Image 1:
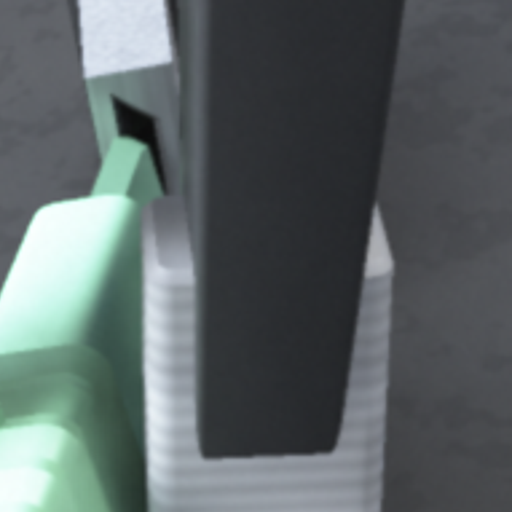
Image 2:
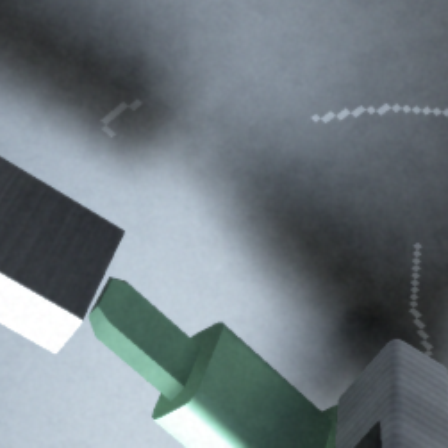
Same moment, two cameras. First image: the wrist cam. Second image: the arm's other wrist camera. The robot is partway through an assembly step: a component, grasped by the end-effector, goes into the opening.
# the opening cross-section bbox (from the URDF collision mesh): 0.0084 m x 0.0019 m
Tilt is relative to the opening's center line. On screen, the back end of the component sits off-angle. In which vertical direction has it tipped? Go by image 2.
Down

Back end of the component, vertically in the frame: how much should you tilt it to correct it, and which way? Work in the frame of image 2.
10°, up

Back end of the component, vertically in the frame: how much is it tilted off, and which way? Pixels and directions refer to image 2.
10°, down

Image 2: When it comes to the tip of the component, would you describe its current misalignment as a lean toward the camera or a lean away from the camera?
Toward

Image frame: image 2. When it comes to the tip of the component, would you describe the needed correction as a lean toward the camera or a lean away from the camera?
Away
